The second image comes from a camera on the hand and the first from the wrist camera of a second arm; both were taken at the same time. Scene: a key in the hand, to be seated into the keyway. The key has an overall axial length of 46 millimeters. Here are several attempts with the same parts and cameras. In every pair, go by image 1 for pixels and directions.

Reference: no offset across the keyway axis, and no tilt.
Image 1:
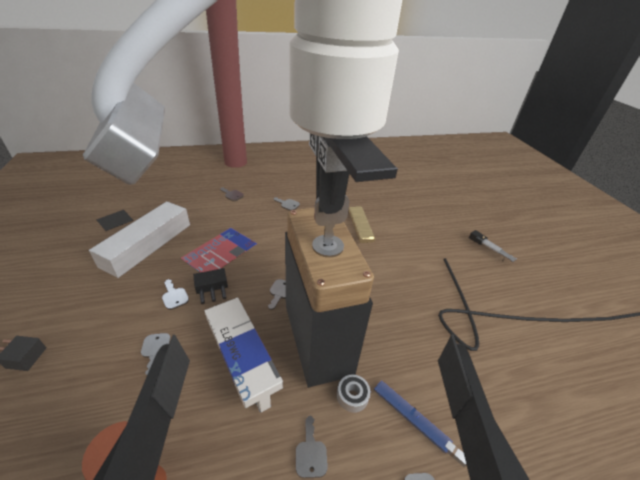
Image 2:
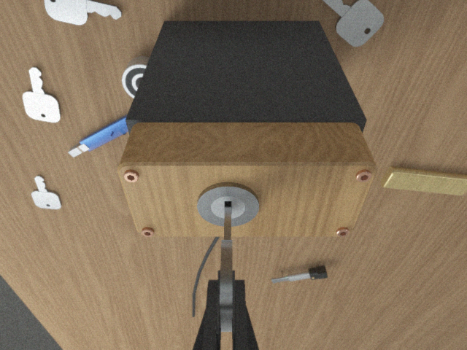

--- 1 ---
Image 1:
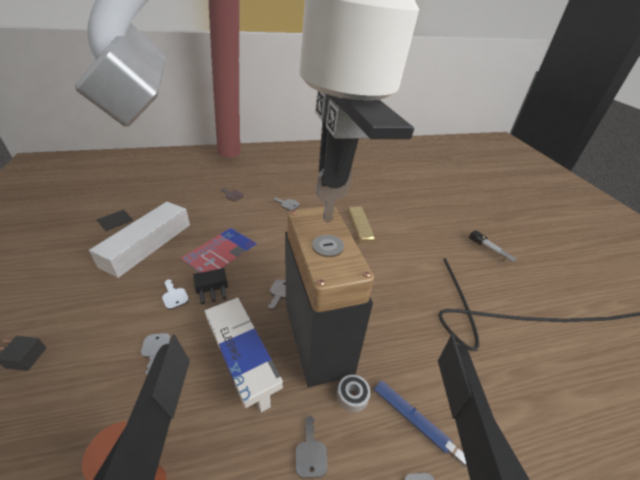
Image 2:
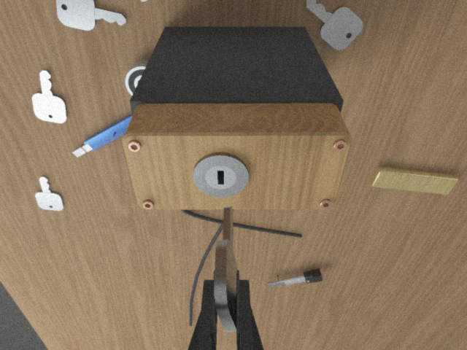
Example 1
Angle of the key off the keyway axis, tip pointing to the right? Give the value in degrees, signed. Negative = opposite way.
-4
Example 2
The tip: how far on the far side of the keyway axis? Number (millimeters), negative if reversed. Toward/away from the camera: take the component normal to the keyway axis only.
3
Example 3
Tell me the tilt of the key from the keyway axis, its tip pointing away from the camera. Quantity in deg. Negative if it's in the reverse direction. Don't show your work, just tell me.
-1

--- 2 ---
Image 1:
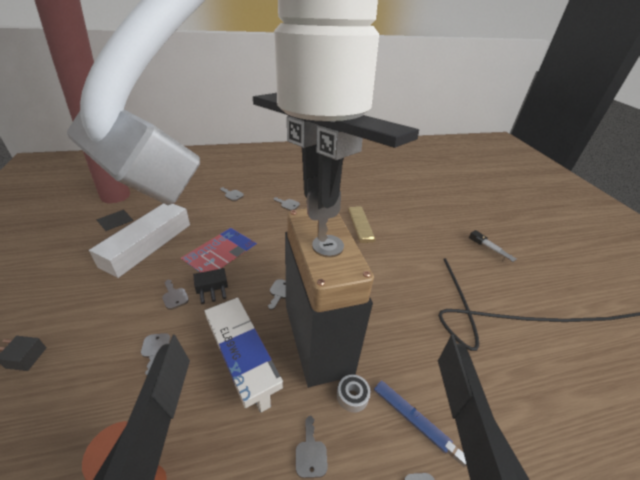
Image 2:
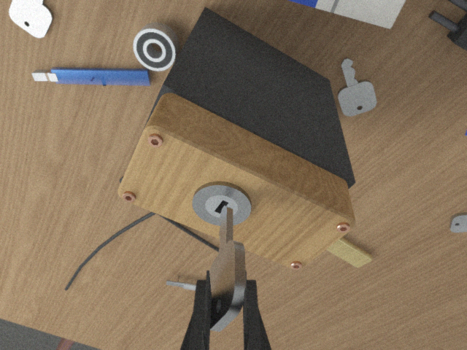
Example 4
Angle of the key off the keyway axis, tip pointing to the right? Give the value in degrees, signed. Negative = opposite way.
2
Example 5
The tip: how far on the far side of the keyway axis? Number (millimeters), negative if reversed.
-1
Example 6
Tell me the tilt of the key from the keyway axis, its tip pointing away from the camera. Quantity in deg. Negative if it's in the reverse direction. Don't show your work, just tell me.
-6

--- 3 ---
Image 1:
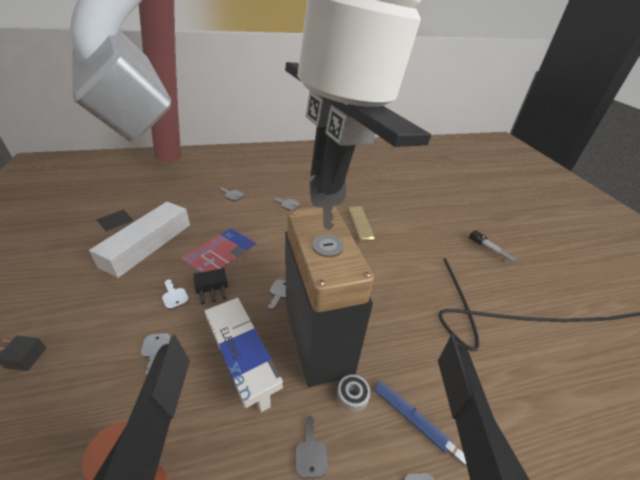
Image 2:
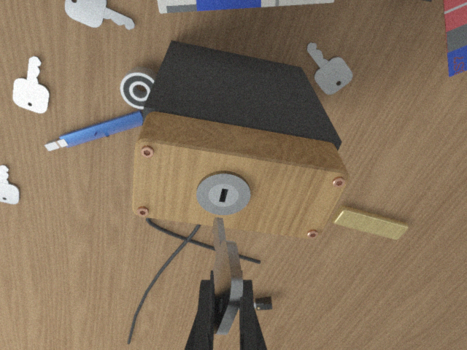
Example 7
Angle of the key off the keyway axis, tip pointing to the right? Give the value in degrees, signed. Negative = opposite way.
6
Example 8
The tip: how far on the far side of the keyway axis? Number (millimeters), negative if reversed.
-4
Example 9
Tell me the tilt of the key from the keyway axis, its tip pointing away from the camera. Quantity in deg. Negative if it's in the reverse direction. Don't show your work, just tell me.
-2

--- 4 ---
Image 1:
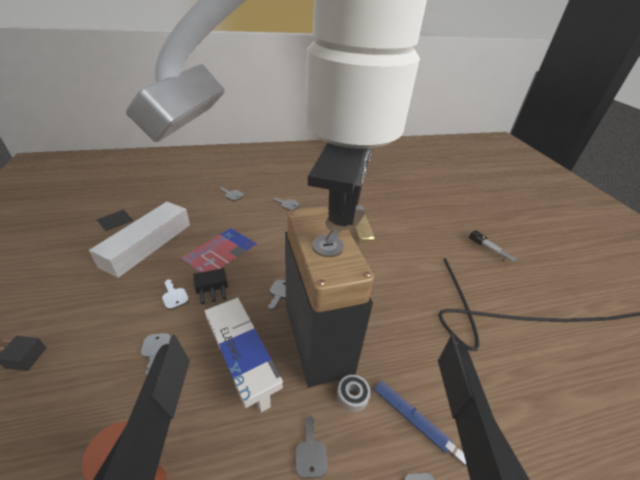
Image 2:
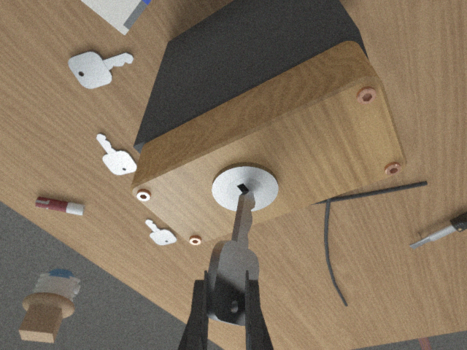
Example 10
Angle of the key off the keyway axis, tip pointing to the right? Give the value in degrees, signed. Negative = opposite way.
-18
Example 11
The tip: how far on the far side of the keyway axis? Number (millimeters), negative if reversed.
1
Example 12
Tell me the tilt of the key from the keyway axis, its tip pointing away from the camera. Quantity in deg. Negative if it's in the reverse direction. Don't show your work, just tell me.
14

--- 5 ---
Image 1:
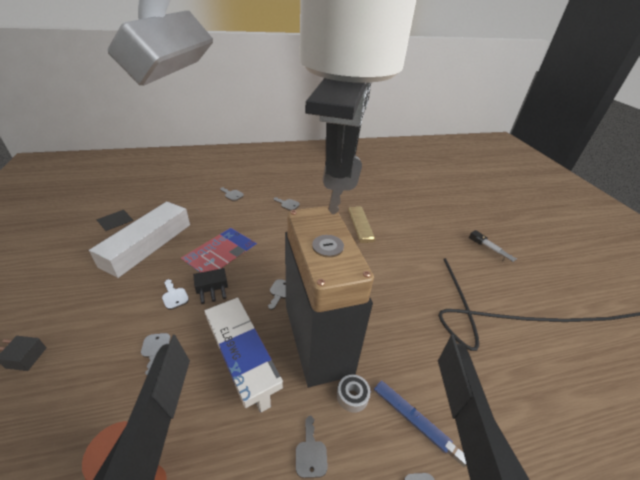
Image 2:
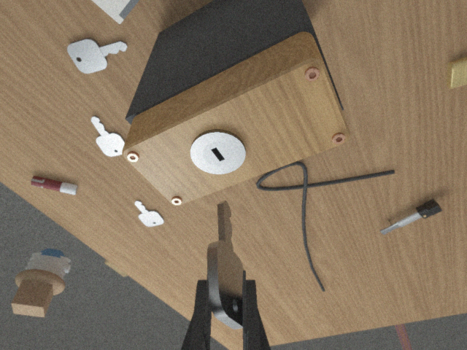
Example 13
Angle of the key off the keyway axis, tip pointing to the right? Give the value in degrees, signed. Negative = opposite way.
-6
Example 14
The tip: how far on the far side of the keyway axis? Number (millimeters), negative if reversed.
3
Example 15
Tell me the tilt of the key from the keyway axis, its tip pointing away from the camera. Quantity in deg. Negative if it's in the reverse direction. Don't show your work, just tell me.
-3
